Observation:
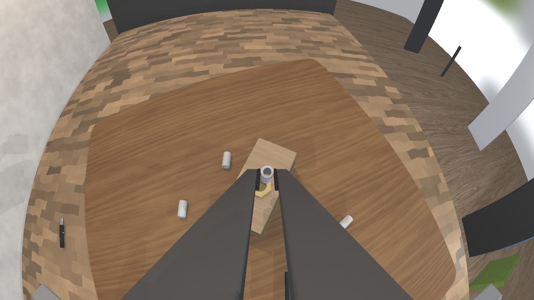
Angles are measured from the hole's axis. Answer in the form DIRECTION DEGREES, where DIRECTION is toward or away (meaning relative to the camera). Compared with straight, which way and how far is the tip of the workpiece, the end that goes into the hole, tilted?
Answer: away 5
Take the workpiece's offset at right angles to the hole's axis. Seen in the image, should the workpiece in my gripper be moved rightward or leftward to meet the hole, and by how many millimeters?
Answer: Leftward, 5.2 mm
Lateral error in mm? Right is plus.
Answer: 5.2 mm
